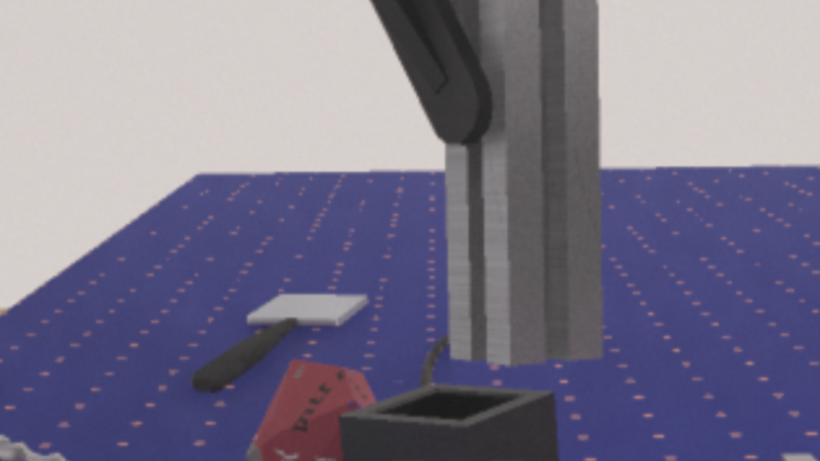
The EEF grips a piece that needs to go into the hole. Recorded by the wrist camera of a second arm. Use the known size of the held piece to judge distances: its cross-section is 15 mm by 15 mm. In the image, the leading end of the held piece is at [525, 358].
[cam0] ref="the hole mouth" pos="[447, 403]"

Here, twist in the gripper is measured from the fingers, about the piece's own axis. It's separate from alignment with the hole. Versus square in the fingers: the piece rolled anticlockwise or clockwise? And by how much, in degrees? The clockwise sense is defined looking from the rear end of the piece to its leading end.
8° clockwise

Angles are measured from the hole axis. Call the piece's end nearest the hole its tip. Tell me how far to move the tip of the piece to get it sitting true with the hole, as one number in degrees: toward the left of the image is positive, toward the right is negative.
-3°

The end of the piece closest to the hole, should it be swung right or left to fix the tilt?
It should be swung right.

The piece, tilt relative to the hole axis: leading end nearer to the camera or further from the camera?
Nearer

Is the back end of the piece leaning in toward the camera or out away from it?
away

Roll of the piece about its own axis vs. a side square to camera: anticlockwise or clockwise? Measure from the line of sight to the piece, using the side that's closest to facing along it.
Anticlockwise

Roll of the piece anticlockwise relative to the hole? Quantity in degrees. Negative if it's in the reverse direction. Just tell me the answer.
-23
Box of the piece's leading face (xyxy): [450, 350, 602, 365]
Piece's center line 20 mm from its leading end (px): [522, 210]
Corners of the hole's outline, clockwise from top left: [371, 412], [435, 389], [522, 395], [460, 419]
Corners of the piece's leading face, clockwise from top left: [450, 358], [539, 350], [602, 357], [510, 365]
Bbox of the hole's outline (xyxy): [371, 389, 522, 419]
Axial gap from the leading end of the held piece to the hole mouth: 7 mm
